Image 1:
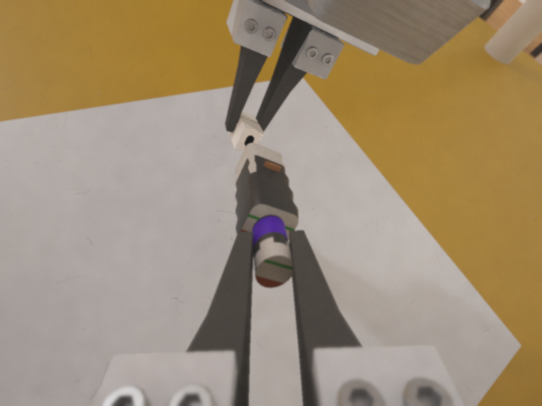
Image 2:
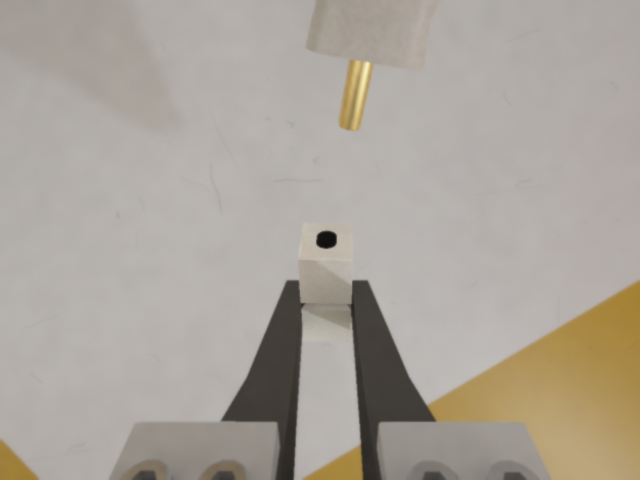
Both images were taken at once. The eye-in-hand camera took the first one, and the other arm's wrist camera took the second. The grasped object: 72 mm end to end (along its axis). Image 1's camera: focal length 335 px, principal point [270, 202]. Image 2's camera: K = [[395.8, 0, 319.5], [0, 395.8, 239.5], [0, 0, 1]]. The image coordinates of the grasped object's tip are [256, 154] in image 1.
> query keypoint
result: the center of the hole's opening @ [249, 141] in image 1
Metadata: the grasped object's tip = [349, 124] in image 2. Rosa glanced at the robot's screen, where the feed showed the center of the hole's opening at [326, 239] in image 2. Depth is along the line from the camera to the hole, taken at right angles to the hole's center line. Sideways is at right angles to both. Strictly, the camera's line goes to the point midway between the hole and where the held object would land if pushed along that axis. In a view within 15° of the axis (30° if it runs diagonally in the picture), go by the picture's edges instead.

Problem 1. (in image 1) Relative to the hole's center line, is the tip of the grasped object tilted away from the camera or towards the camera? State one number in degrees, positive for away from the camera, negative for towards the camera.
7.2

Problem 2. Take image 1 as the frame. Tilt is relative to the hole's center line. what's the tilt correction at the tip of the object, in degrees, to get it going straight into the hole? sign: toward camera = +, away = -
+7.2°

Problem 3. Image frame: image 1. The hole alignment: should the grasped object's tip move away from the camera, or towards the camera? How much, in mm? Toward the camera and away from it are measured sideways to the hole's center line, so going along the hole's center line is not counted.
away, 6 mm

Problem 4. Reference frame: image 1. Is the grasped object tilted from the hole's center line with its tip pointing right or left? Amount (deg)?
right, 6.5 degrees

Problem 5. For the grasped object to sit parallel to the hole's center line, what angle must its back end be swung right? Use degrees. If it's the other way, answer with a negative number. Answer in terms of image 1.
6.5

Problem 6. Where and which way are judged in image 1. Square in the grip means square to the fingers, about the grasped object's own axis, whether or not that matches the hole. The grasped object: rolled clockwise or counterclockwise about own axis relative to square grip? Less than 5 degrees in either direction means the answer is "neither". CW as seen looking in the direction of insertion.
clockwise

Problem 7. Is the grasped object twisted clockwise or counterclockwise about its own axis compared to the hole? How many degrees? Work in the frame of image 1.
clockwise, 0.2 degrees
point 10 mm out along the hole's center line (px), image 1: [253, 150]
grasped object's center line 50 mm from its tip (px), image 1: [266, 221]
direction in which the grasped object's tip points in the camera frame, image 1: [-0.10, -0.53, 0.85]
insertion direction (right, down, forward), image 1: [-0.24, -0.57, 0.78]
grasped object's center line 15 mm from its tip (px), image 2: [370, 16]
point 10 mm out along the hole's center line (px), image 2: [326, 196]
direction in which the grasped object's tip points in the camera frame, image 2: [-0.15, 0.79, 0.59]
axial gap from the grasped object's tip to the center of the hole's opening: 26 mm
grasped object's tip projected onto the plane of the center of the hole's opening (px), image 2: [346, 254]
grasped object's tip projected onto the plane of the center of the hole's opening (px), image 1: [245, 130]

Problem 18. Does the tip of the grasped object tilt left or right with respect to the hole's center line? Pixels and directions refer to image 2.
left

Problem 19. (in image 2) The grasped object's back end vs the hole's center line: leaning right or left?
right
